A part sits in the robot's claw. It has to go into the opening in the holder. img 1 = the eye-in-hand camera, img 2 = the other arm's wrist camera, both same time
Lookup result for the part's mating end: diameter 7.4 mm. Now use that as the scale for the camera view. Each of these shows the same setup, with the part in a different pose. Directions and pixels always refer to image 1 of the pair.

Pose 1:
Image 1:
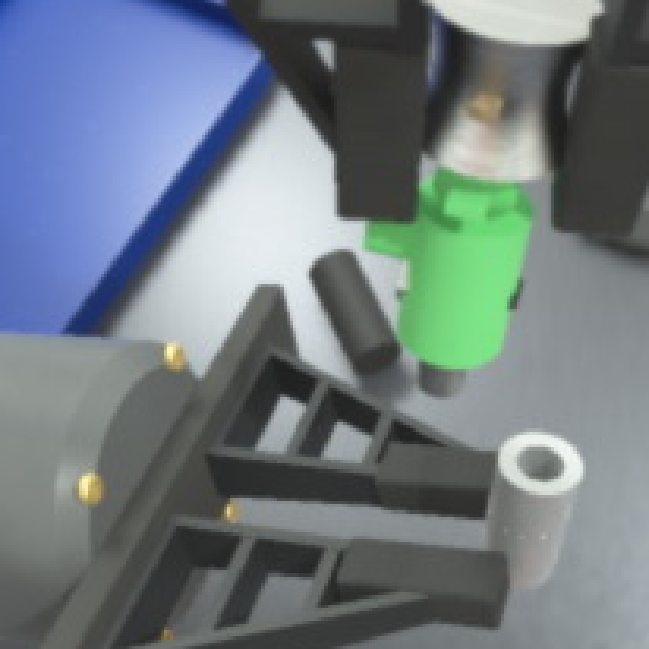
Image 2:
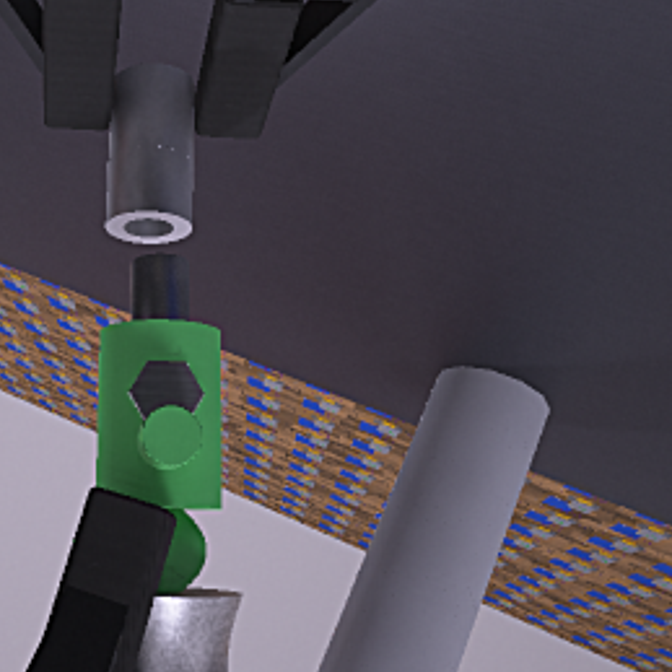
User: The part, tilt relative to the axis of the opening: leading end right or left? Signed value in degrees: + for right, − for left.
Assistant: -2.6
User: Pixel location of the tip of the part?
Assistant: [439, 382]
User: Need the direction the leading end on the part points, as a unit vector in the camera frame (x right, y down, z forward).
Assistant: [-0.11, 0.68, 0.73]

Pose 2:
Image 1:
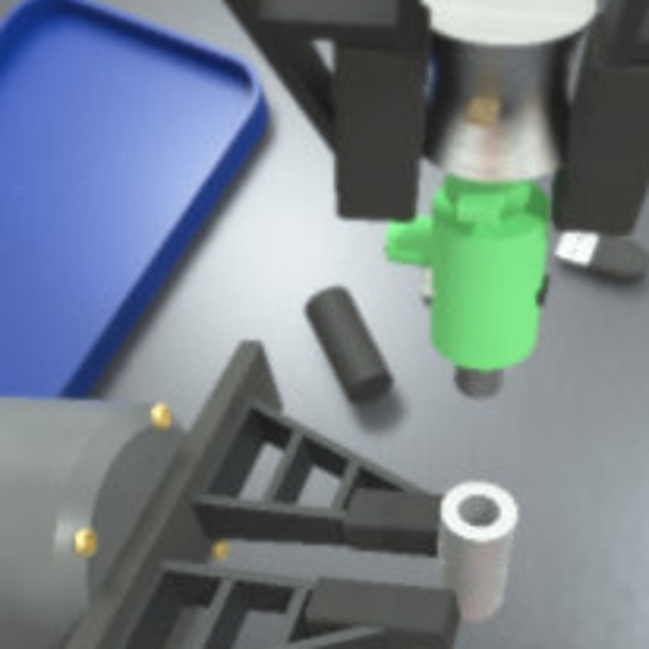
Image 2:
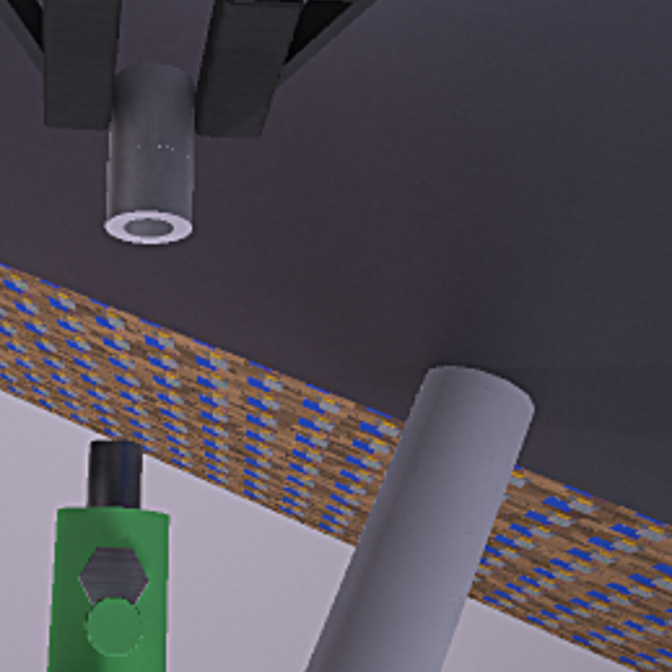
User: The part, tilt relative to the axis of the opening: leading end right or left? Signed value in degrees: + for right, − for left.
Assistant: 2.1
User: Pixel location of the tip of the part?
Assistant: [479, 382]
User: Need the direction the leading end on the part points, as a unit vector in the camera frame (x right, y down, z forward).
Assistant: [0.02, 0.67, 0.74]

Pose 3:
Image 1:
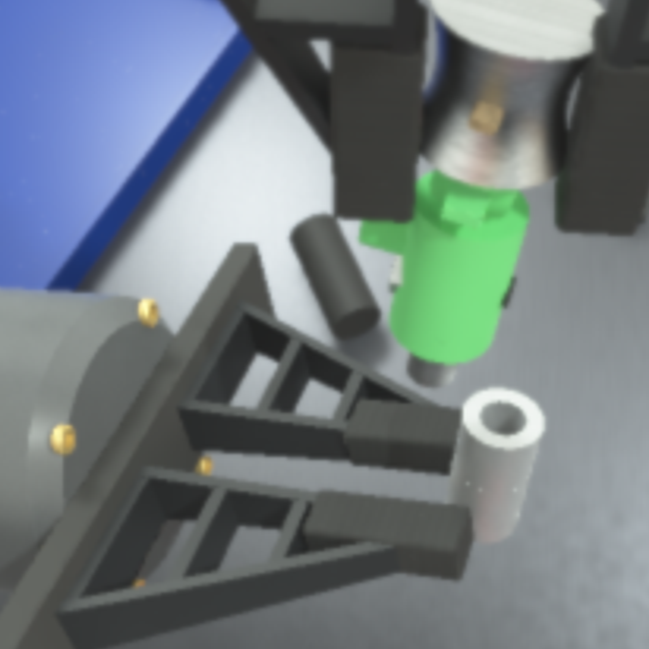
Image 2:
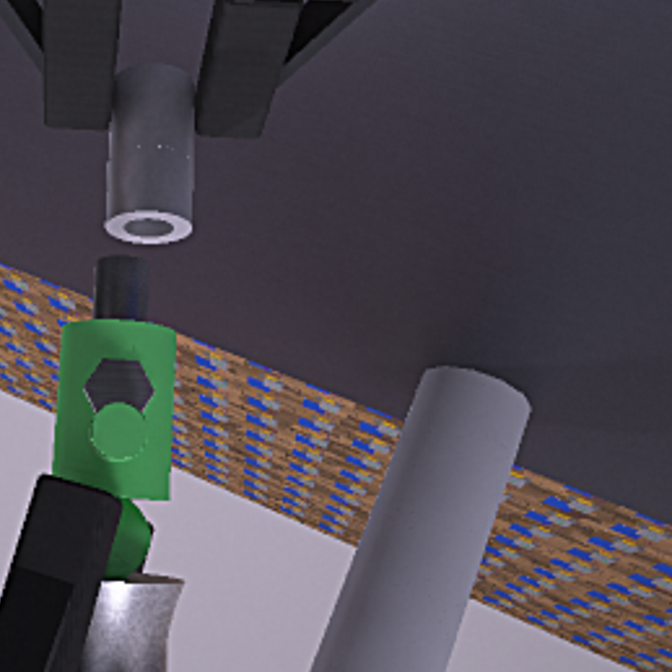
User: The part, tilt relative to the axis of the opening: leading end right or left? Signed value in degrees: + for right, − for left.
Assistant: -3.8
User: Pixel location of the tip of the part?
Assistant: [429, 371]
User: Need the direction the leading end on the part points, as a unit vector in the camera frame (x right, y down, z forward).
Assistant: [-0.14, 0.62, 0.77]

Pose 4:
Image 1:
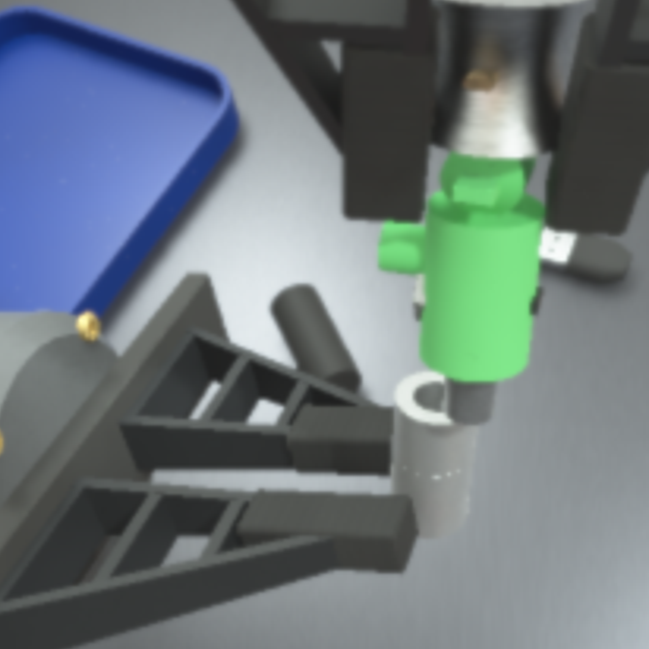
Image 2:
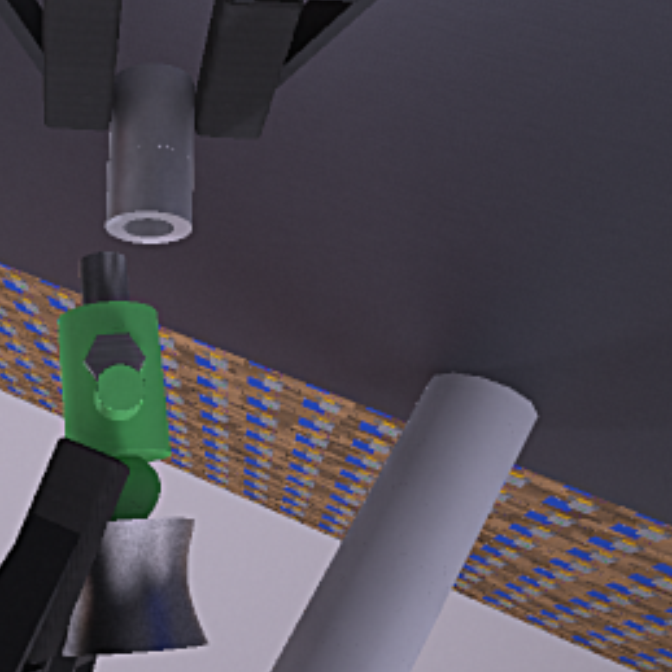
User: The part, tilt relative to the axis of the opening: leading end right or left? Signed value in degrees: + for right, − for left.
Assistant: 1.2
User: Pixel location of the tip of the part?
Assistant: [468, 412]
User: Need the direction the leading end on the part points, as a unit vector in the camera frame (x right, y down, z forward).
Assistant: [-0.03, 0.82, 0.57]

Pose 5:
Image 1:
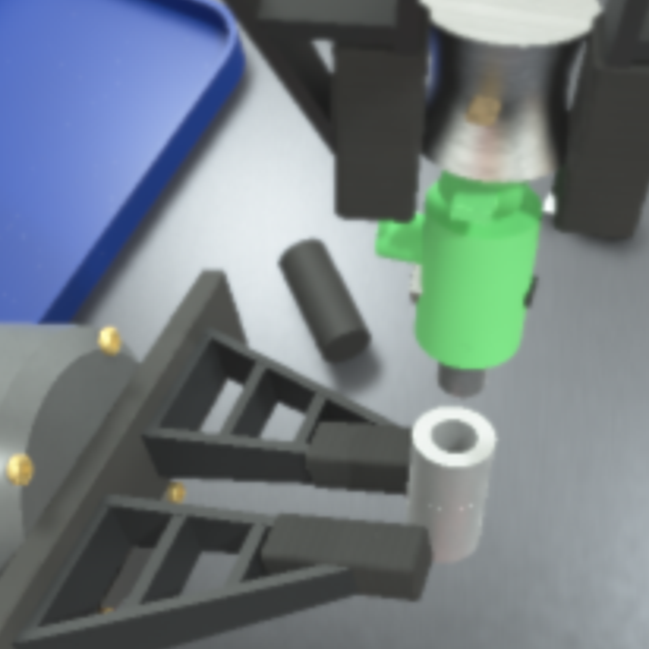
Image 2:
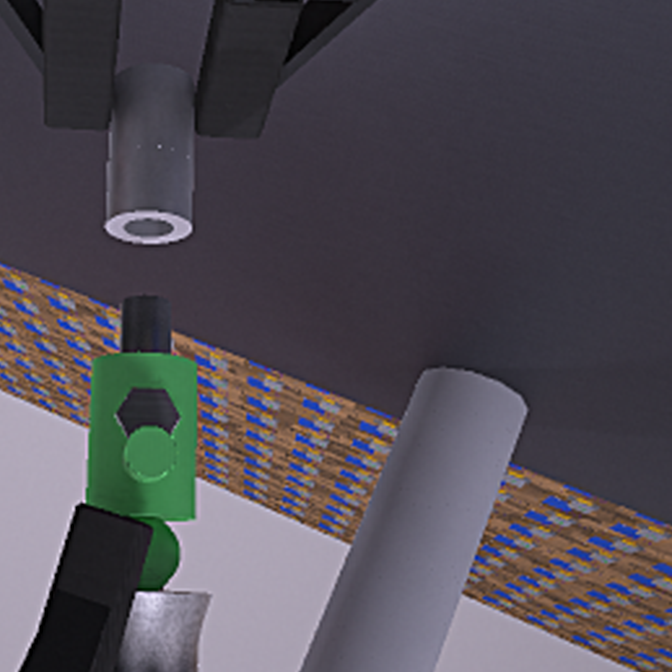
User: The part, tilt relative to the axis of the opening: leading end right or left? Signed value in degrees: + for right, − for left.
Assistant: 0.0
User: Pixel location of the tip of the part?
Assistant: [461, 381]
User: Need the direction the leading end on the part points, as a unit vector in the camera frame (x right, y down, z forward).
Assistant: [-0.04, 0.67, 0.74]
